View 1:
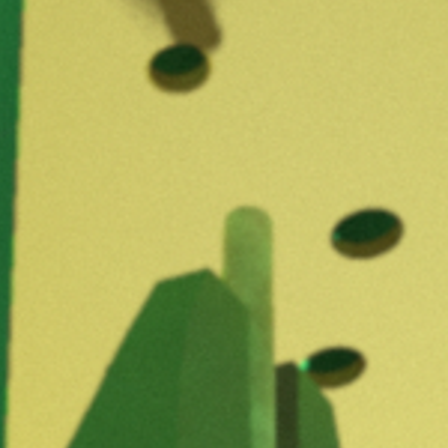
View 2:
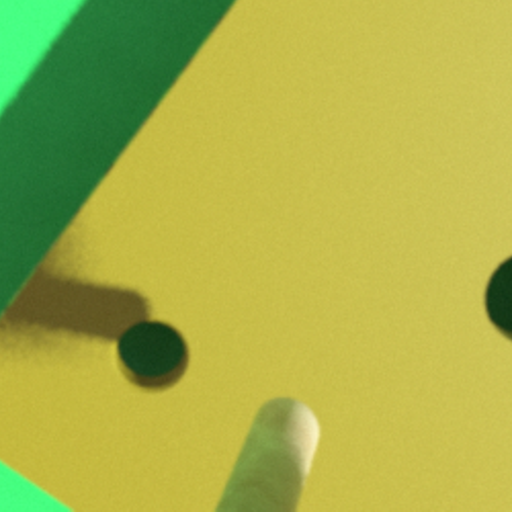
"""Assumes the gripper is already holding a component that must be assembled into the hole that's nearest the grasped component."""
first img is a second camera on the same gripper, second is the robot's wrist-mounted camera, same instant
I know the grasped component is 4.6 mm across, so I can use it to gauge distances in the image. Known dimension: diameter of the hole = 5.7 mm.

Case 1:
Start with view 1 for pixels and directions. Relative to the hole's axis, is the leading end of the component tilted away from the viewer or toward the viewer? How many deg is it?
Away, 14°

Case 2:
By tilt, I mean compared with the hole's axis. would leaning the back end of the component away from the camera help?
yes

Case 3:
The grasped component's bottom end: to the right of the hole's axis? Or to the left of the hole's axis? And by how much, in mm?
Right, 3.9 mm

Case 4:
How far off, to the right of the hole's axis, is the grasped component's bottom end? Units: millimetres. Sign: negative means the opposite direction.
3.9

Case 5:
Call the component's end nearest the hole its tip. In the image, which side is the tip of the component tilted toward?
Right

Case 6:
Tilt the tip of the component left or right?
Left

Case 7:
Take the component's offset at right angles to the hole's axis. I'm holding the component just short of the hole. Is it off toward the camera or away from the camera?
It's off away from the camera.
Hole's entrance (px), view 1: (179, 69)
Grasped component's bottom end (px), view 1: (248, 226)
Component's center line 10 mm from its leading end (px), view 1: (247, 290)
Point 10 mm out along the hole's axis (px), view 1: (190, 142)
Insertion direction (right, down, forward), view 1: [-0.16, -0.71, 0.69]
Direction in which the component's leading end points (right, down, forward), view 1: [-0.03, -0.54, 0.84]
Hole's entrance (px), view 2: (150, 355)
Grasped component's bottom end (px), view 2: (285, 428)
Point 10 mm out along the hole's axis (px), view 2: (146, 412)
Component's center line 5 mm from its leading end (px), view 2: (272, 464)
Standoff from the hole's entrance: 12.8 mm
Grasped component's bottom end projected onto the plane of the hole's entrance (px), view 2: (271, 353)
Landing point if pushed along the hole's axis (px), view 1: (231, 131)
